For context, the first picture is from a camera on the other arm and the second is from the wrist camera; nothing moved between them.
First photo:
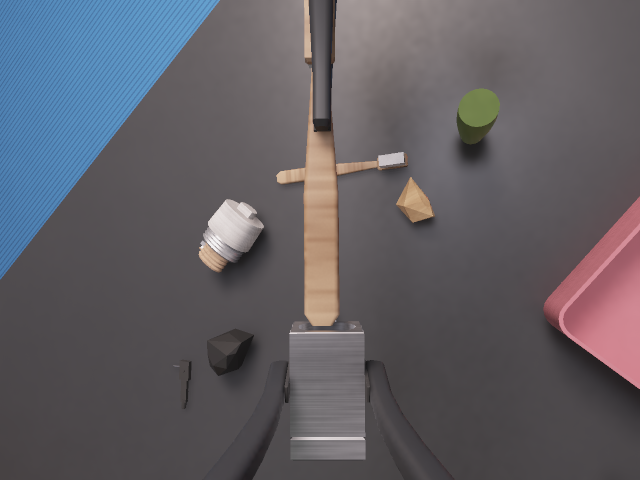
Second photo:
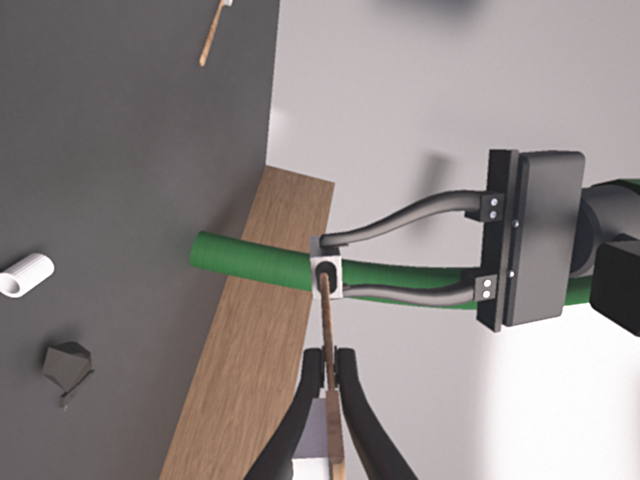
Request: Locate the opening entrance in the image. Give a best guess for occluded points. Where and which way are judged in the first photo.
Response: [326, 326]
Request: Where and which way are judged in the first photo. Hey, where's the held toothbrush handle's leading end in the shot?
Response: [322, 325]
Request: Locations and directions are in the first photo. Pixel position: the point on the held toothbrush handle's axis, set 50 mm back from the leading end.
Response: [321, 189]
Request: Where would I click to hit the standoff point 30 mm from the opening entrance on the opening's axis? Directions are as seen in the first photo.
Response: [325, 244]
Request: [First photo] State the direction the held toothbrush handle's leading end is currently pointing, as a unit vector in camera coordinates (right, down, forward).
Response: [0.01, 1.00, 0.00]
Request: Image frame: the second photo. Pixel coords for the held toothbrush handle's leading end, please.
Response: [324, 281]
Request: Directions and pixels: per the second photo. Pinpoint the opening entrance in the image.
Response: [326, 278]
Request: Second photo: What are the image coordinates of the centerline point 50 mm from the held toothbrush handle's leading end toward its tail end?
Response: [327, 326]
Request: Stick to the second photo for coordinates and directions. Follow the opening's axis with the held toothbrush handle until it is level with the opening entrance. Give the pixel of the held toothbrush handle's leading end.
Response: [324, 280]
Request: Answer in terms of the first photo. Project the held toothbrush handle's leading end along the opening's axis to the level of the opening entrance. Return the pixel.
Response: [322, 325]
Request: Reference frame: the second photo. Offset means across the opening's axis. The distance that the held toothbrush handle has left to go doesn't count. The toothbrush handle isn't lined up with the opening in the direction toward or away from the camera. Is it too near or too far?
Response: Too far
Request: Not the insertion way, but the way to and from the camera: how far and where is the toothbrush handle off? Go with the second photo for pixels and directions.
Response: 2 mm too far from the camera
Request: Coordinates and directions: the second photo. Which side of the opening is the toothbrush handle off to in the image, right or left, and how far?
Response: Left, 1 mm
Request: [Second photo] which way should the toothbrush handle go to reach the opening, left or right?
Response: right
